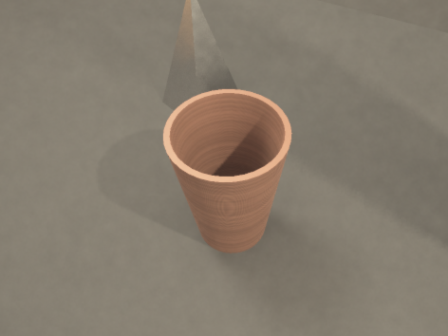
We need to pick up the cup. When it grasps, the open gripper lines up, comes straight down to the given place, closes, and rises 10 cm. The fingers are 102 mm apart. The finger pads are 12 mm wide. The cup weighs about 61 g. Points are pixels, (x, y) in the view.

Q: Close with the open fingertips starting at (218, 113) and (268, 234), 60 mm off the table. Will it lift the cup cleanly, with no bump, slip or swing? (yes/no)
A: yes
